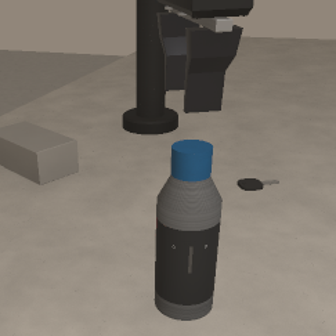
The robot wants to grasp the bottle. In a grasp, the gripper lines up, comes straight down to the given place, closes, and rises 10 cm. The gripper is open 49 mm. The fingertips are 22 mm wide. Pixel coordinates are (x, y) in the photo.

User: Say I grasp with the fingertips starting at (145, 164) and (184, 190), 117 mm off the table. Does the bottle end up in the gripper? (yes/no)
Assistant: no
